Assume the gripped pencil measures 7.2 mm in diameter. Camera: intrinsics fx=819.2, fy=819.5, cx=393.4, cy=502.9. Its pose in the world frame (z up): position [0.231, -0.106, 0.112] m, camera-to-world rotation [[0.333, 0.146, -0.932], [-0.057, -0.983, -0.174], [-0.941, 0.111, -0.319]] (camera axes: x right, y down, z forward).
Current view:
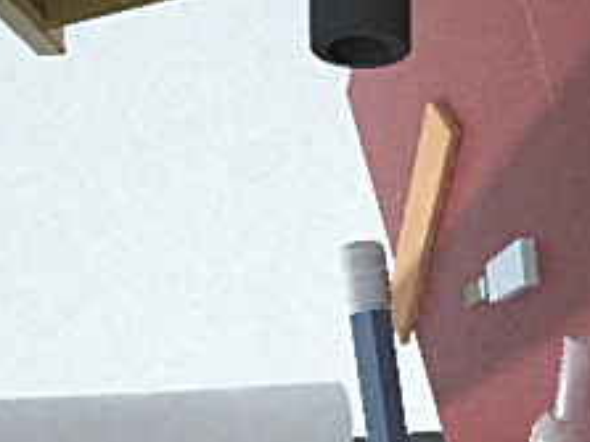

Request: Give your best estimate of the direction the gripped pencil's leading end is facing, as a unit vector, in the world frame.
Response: [-0.03, 1.00, 0.08]
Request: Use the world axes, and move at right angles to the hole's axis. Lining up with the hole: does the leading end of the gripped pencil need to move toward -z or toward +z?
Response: +z
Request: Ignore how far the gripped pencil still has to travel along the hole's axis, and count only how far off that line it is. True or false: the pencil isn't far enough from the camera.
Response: False
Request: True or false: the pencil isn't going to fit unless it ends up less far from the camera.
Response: True
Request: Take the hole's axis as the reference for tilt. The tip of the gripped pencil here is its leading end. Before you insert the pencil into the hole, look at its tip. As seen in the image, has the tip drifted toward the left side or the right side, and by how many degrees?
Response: The left side, 8 degrees
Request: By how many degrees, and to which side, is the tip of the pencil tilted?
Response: 8° to the left
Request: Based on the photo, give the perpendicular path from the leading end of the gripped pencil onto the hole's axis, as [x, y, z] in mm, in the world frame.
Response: [4.3, 0.1, 1.1]
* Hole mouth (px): (360, 51)
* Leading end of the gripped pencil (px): (359, 243)
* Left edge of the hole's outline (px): (325, 50)
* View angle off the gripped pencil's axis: 82°
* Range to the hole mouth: 12.9 cm
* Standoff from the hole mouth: 24.8 mm
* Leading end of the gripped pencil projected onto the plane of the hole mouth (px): (358, 63)
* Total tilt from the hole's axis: 8°
